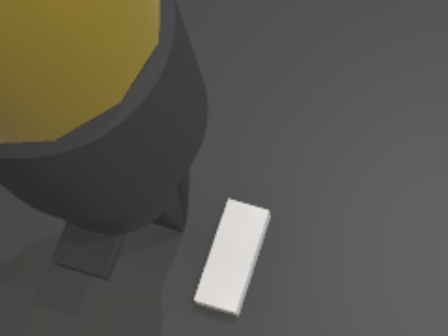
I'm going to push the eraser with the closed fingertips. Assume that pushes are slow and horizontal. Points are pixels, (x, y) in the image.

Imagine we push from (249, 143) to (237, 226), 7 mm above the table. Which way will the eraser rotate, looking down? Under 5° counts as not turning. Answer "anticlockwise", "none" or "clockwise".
none
